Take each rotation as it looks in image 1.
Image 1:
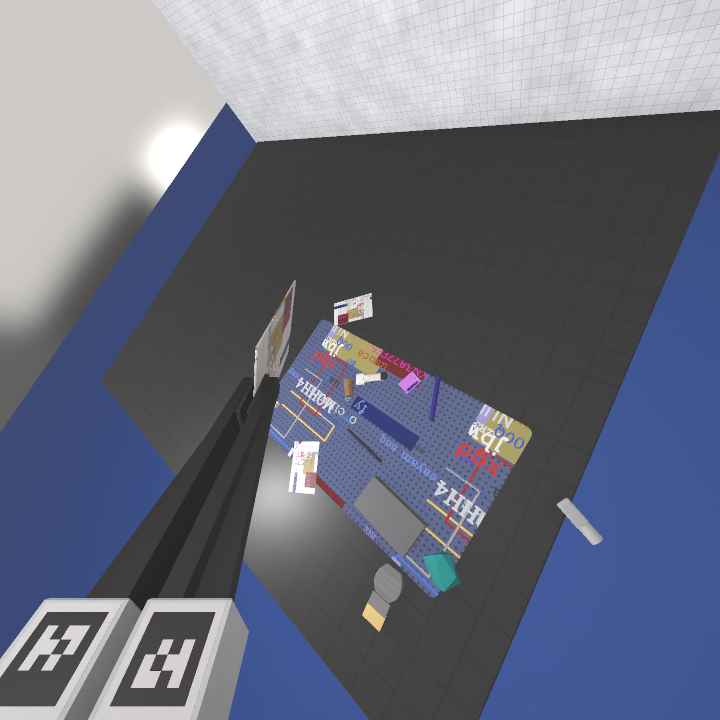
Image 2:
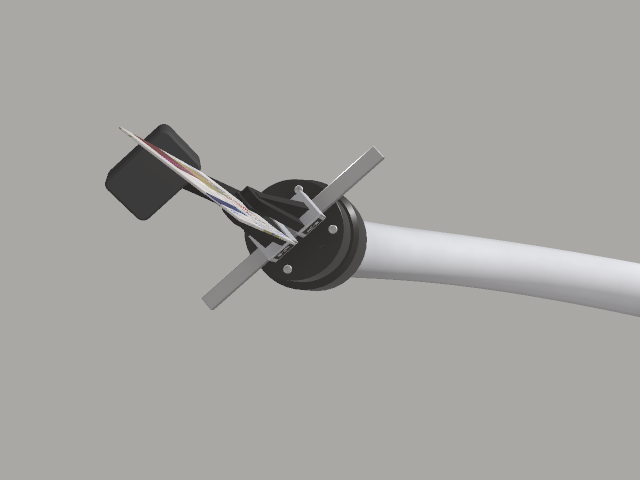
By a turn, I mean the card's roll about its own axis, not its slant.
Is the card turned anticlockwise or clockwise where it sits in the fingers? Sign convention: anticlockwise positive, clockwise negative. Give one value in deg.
-12
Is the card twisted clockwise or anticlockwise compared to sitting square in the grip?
Clockwise
